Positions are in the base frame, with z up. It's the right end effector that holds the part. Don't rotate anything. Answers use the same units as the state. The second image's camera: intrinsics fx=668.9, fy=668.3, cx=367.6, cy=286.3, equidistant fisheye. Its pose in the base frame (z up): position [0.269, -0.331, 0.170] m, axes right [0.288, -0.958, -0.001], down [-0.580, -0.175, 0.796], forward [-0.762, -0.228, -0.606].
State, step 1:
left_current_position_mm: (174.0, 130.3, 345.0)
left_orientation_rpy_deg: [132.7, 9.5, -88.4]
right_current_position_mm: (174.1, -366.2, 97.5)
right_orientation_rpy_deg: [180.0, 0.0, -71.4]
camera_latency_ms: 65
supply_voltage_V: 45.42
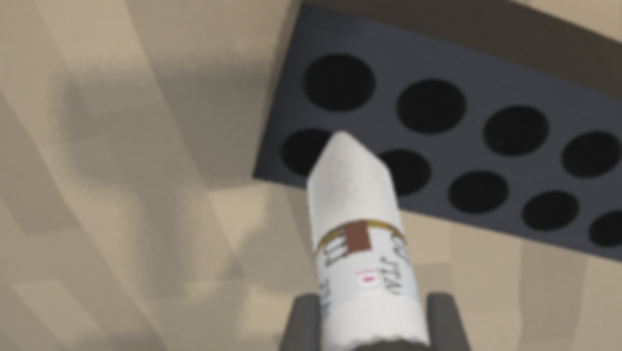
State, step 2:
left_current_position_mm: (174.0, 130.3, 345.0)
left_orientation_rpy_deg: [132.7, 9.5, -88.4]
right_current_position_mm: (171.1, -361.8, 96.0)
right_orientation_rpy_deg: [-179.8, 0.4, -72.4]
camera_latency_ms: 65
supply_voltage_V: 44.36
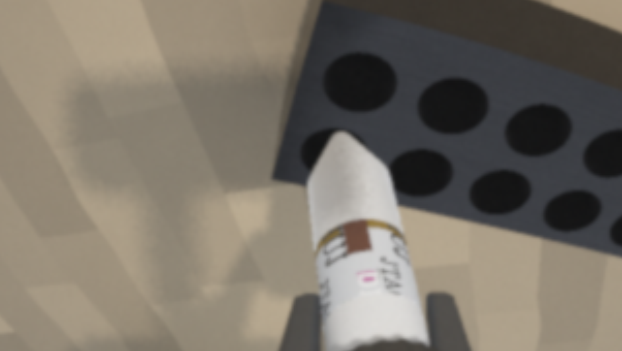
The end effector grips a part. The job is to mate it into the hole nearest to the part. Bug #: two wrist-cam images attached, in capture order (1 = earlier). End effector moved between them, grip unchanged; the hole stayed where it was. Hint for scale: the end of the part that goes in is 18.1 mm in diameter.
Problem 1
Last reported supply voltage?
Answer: 44.36 V
